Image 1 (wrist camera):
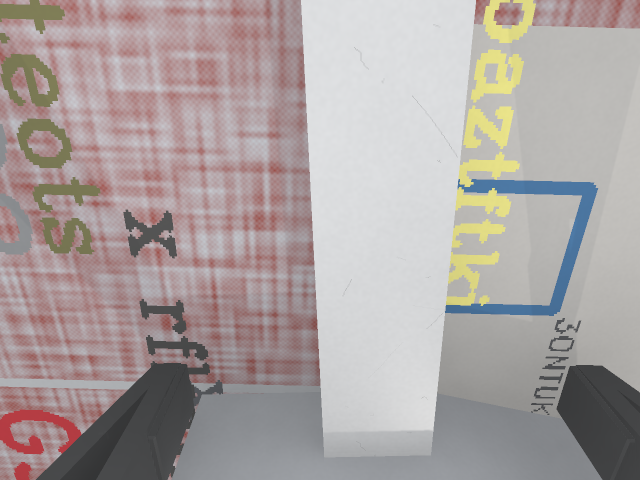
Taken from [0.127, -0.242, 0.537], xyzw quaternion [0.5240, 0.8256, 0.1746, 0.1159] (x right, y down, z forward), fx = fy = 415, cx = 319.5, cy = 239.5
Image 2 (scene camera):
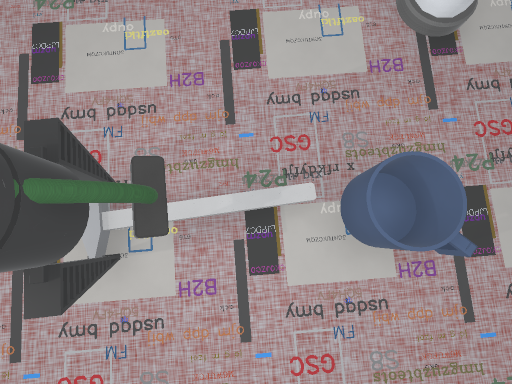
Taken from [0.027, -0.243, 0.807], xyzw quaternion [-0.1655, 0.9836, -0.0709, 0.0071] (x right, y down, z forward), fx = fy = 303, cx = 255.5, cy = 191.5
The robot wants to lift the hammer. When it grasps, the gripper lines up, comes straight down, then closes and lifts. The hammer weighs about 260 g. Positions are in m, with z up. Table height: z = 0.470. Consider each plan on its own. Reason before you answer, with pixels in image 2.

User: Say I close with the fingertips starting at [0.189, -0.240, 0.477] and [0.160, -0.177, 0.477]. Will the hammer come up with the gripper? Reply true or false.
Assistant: Open fingertips: [112, 189] and [115, 253]
Their height above the table: 0.007 m
Way in: clear.
The fingers overlap it by 0.009 m from their tips.
Width at the pads: 0.018 m
Once gripped, the pads press on it head-on.
Weight: about 260 g
Center of mass: [112, 218], 0.002 m horizontally from the middle of where it's gripped
The pads can hold that.
Answer: true

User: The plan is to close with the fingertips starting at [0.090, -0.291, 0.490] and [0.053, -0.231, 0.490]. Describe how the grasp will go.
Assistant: Open fingertips: [212, 173] and [225, 238]
Their height above the table: 0.020 m
Way in: clear.
Between the pads: nothing. They close 0.005 m short of it.
Answer: The fingers miss it, and close on air.

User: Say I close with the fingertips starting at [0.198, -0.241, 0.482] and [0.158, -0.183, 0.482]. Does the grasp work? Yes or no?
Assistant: Open fingertips: [102, 185] and [116, 248]
Their height above the table: 0.012 m
Way in: clear.
The fingers overlap it by 0.009 m from their tips.
Width at the pads: 0.046 m
Once gripped, the pads press on it about 5° from head-on.
Weight: about 260 g
Center of mass: [112, 218], 0.011 m horizontally from the middle of where it's gripped
The pads can hold that.
Answer: Yes

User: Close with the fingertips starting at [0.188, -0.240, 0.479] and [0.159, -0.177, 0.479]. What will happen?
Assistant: Open fingertips: [112, 188] and [114, 254]
Their height above the table: 0.009 m
Way in: clear.
The fingers overlap it by 0.007 m from their tips.
Width at the pads: 0.018 m
Once gripped, the pads press on it head-on.
Weight: about 260 g
Center of mass: [112, 218], 0.003 m horizontally from the middle of where it's gripped
The pads can hold that.
Answer: It's held firmly, and lifts cleanly.

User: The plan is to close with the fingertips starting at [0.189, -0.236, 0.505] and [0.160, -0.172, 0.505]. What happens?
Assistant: Open fingertips: [98, 188] and [99, 260]
Their height above the table: 0.035 m
Way in: clear.
Between the pads: nothing. They close 0.019 m short of it.
Answer: The fingers miss it, and close on air.
